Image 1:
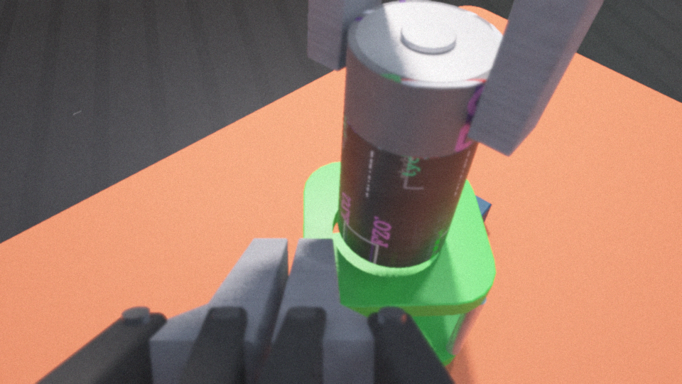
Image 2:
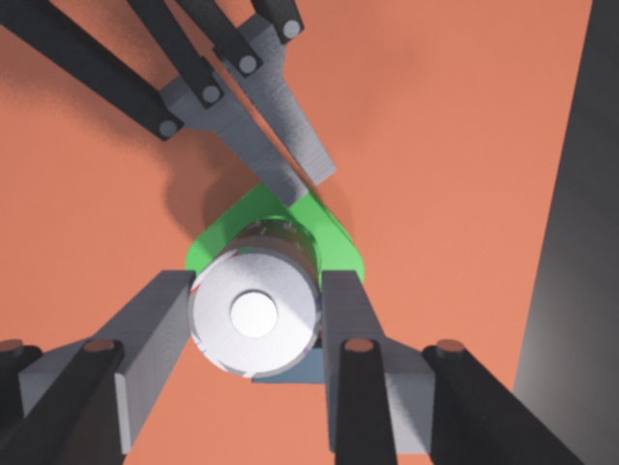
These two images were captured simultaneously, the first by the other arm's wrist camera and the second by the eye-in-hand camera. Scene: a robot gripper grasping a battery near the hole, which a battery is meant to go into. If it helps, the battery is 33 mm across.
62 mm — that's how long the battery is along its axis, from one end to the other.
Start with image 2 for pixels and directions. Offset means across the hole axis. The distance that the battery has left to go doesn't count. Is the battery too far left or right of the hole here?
left

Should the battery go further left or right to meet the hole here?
right
